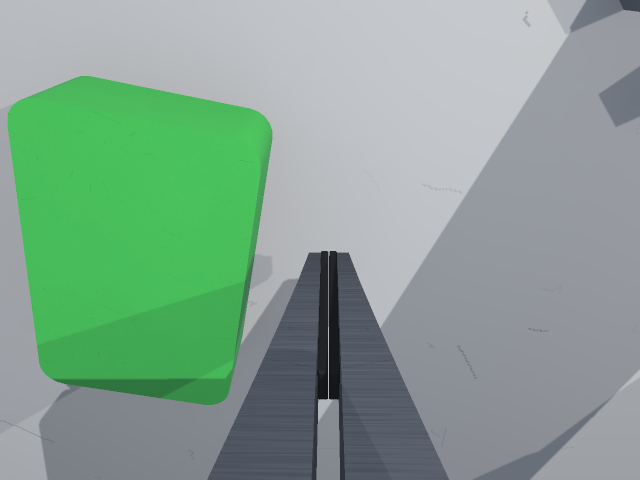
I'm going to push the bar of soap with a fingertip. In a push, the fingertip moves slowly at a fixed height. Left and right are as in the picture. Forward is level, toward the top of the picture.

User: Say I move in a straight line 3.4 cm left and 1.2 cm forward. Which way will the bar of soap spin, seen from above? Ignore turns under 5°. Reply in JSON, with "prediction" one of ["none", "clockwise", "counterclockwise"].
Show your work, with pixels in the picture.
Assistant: The push goes from (328, 262) to (193, 220).
In the picture, it goes mostly left.
The center of mass is at (152, 254). Projected to the push's height, it's at (147, 262).
The push's line passes above the center of mass.
Pushing left, above the center of mass, turns it counterclockwise.
Answer: {"prediction": "counterclockwise"}
